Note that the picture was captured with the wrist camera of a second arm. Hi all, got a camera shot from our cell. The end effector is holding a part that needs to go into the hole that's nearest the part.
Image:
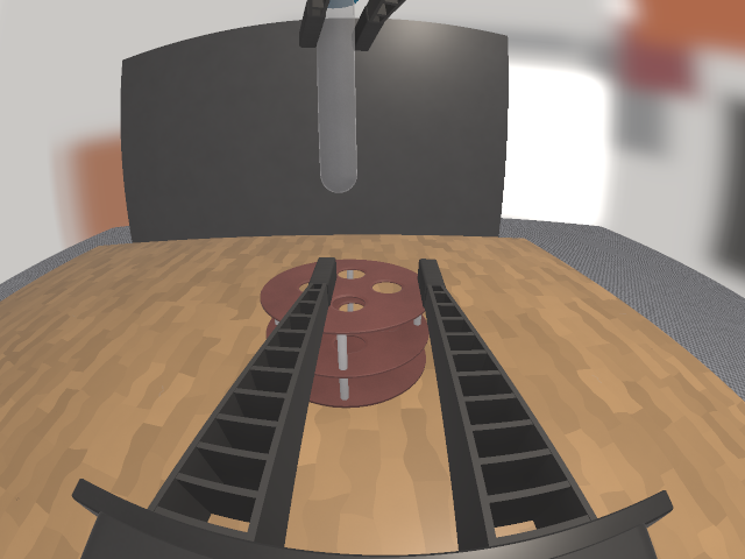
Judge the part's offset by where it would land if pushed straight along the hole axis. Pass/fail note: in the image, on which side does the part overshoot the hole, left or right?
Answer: Left
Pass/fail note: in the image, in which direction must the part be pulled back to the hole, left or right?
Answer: Right
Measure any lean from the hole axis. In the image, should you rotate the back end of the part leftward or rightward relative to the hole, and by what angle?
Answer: Rightward, 1.8°
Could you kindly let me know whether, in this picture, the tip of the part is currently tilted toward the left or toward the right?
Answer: The tip is tilted toward the right.
